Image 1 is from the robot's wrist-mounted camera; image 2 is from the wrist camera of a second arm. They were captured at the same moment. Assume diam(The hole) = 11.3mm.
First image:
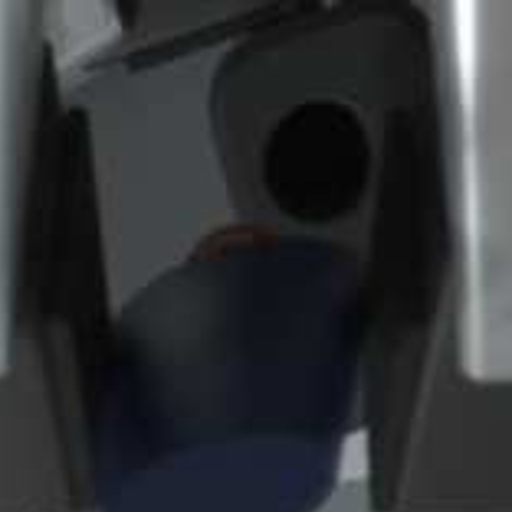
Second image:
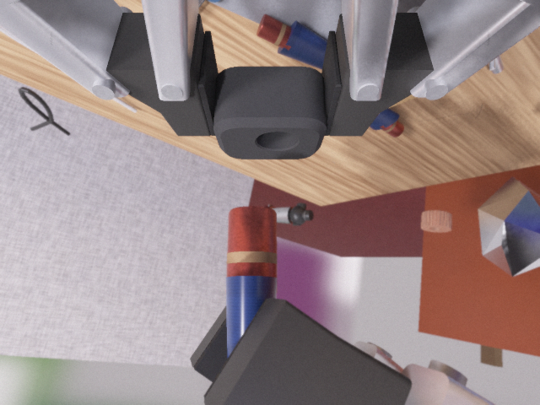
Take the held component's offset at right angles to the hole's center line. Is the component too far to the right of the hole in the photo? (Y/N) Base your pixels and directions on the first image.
N
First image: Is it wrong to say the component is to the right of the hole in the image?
Yes
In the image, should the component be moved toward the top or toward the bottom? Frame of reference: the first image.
Top
